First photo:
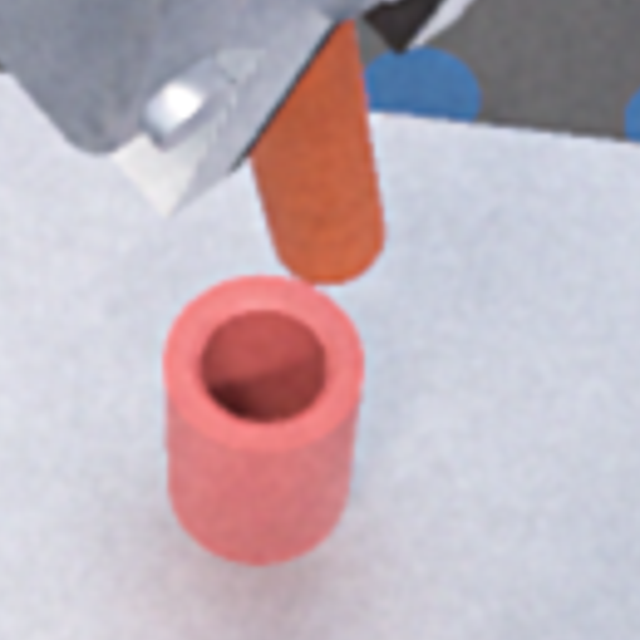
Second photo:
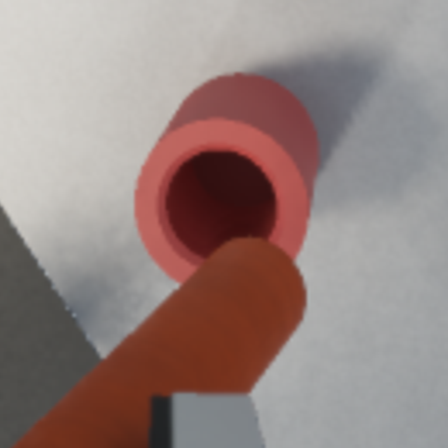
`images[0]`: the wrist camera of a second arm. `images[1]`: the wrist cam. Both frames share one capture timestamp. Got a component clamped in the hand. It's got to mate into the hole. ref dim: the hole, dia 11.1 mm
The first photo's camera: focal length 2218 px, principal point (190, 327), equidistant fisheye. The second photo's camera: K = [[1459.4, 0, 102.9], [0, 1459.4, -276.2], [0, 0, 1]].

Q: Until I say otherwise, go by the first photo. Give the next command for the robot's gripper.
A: Swing the component's rear end 7 degrees to the right and 9 degrees away from the viewer, pivoting on its tip. Shift the component 4.7 mm to the left and 2.6 mm toward the viewer. Then slide it straight in.
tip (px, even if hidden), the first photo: (329, 236)
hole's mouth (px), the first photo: (263, 361)
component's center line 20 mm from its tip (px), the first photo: (305, 124)
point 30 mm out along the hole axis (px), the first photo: (272, 165)
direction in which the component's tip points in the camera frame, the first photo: [0.14, 0.36, 0.92]
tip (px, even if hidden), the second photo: (256, 289)
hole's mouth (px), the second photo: (220, 208)
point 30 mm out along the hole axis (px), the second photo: (178, 316)
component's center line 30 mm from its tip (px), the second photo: (132, 430)
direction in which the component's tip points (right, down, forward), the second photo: [0.38, 0.04, 0.93]
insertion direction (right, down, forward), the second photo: [0.19, 0.04, 0.98]
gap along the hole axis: 16.7 mm
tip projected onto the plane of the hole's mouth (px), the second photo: (270, 231)
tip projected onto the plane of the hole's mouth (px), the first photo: (320, 338)
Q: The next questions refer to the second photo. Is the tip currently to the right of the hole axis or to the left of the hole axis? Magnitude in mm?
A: right, 5.3 mm
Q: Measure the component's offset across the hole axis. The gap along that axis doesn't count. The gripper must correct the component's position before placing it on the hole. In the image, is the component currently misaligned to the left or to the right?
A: To the right
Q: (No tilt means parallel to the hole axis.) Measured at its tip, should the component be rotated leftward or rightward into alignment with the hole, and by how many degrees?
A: Leftward, 11°
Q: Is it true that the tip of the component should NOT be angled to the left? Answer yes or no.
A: no
